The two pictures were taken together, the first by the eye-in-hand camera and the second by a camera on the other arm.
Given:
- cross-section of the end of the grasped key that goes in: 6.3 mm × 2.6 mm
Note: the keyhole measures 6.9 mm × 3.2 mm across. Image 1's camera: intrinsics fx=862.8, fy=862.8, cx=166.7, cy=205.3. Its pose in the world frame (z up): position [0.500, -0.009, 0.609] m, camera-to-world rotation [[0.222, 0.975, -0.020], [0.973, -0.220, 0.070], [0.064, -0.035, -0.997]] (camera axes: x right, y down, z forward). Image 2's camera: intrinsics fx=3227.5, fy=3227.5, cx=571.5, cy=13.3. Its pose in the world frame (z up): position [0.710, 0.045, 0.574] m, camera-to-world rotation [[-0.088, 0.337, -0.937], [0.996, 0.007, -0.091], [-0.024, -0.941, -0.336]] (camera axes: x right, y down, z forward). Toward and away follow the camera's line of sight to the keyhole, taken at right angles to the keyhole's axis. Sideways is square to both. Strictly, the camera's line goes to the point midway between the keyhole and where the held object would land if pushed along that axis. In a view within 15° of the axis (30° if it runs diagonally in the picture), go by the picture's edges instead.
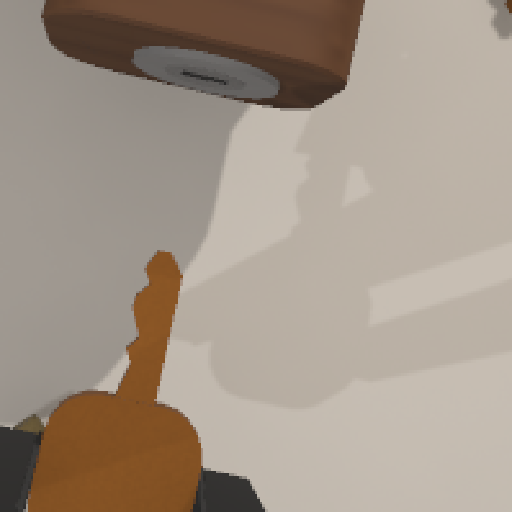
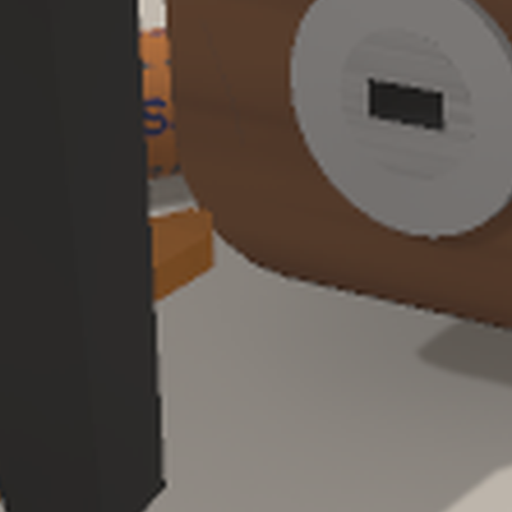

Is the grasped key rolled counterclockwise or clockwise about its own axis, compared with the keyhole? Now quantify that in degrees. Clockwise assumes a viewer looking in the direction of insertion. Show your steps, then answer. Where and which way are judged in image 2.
Across its tip, its midline runs from [201, 209] to [203, 243]
Matched to the keyhole, that would run from [201, 209] to [203, 243]
So it's rolled about 0°
Answer: 0°
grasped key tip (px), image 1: [165, 251]
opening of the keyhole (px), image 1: [204, 77]
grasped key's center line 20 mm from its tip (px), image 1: [135, 387]
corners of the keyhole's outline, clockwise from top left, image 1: [182, 70], [229, 81], [226, 85], [180, 74]
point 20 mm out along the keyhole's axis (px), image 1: [174, 211]
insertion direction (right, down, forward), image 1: [0.22, -0.97, 0.05]
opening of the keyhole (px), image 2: [406, 104]
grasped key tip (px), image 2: [202, 226]
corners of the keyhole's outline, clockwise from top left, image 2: [368, 78], [443, 92], [444, 131], [369, 116]
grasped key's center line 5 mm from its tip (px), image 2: [159, 252]
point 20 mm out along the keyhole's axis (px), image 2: [253, 194]
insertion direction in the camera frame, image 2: [0.51, -0.30, 0.81]
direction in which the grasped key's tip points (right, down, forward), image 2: [0.50, -0.30, 0.81]
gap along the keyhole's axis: 26.0 mm
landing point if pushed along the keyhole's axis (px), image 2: [405, 107]
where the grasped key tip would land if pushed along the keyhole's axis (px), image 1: [204, 77]
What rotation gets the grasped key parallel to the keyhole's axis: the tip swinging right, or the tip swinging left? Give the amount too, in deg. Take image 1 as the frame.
0°
